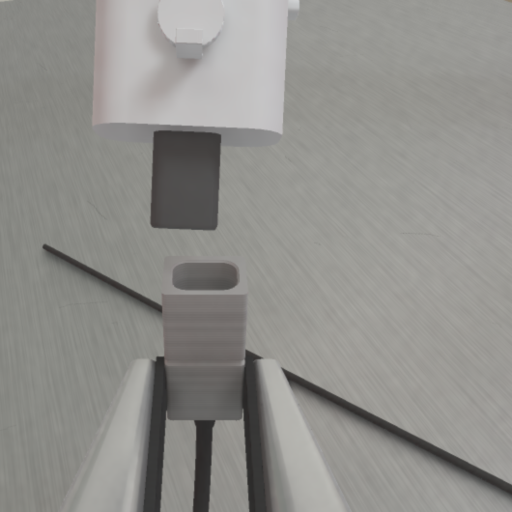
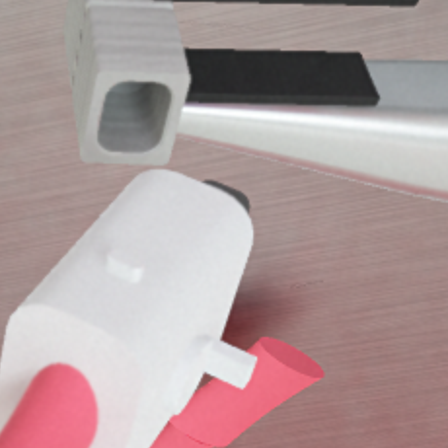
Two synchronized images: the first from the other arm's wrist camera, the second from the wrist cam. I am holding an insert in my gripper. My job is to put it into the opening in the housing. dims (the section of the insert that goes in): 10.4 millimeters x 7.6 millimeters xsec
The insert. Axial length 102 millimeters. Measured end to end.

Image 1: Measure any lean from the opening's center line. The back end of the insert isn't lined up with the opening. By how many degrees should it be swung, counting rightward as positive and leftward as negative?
-3°
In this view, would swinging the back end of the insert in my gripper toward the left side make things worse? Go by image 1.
No
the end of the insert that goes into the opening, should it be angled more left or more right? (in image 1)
right
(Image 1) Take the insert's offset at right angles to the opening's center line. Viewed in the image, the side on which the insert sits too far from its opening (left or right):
Left
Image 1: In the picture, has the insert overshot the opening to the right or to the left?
It has overshot to the left.
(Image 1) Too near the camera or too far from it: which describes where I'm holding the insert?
Too near the camera.
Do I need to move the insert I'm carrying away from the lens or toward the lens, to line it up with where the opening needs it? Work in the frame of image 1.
I need to move it away from the lens.
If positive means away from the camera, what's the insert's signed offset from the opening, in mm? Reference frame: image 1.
-9.8 mm
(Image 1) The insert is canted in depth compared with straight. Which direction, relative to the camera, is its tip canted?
Toward the camera
